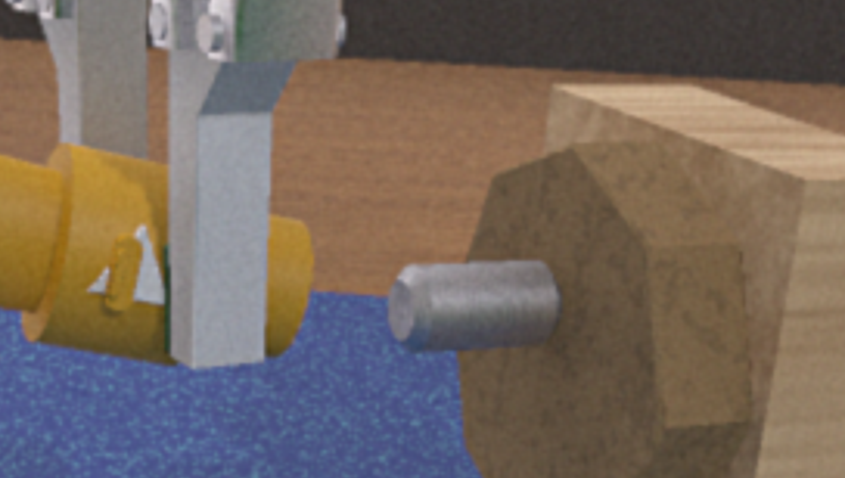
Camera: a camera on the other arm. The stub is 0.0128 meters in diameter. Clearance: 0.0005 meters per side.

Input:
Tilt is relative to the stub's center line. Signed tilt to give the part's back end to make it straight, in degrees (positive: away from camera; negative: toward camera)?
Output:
-3°
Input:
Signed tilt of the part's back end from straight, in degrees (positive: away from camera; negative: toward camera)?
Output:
+3°
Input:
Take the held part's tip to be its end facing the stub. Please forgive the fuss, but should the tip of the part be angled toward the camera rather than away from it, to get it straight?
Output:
No
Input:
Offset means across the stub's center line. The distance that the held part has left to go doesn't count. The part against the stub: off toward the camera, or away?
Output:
away
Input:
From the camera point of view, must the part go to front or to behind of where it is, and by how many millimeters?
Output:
To front, 9.6 mm
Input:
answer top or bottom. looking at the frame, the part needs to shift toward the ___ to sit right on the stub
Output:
bottom
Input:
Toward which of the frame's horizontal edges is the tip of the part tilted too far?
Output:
Toward the bottom edge
